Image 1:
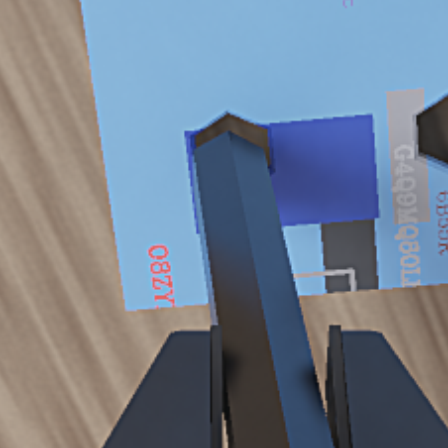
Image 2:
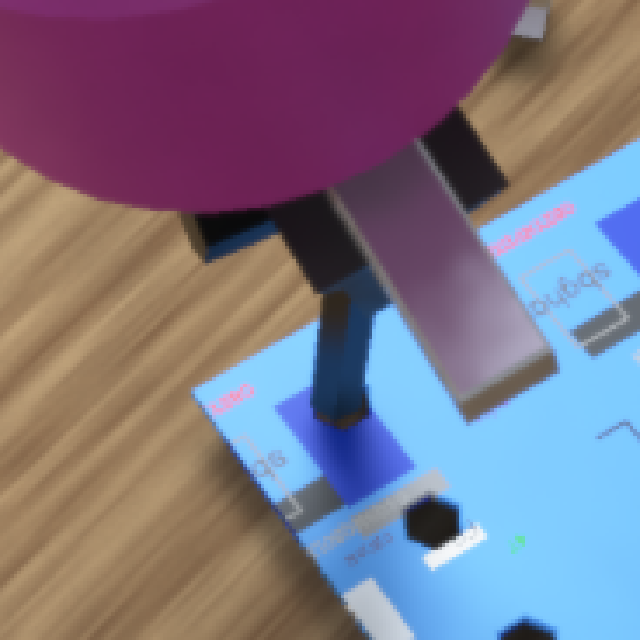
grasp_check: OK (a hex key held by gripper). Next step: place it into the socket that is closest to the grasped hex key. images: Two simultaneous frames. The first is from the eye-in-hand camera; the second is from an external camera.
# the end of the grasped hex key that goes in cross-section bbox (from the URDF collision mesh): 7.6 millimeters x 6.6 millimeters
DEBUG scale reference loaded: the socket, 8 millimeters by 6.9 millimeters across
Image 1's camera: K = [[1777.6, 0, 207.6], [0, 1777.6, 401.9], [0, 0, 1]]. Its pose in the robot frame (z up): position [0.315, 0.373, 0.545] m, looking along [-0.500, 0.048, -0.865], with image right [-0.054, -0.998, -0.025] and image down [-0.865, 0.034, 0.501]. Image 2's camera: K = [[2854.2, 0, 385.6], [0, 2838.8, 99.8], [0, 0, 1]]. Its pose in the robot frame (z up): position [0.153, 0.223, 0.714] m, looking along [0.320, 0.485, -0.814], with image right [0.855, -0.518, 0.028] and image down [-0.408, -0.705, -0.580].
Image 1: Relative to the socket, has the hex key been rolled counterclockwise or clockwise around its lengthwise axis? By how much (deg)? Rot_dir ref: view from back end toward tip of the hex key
clockwise, 6°
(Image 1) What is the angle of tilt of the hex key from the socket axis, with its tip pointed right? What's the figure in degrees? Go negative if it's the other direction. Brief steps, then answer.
Tip at [227, 166]
30 mm back along its center line: [254, 311]
If it were straight, that would be at [222, 313]
The difference has a component of 32.2 px right
At about 12.65 px/mm, that's 32.2 / 12.65 = 2.5 mm
Its back end leans asin(2.5 / 30) = 5° that way, so its tip points left
=> -5
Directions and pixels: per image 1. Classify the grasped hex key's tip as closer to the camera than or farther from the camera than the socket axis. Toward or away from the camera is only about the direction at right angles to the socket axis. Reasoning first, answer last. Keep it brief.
Image 1: tip at [227, 166], socket at [232, 154]
Image 2: tip at [335, 396], socket at [341, 401]
Let g be the gap along the axis, d the offset away from image 1's camera, and s the offset to the right in image 1
s ≈ -0.4 mm
In image 1 it looks 1.2 mm out along the axis: 0.38 g + 0.93 d = 1.2
In image 2 it looks 0.7 mm out along the axis: 0.49 g - 0.4 d - 0.77 s = 0.7
Solving: g = 1.4 mm, d = 0.7 mm
=> farther
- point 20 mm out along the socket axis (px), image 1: [229, 244]
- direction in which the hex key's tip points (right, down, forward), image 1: [-0.06, -0.49, 0.87]
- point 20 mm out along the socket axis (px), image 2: [344, 323]
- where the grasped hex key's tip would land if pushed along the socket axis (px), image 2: [335, 401]
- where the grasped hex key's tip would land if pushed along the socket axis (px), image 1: [227, 161]
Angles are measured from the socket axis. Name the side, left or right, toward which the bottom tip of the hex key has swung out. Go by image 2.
left
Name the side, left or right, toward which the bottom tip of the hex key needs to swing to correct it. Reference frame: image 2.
right
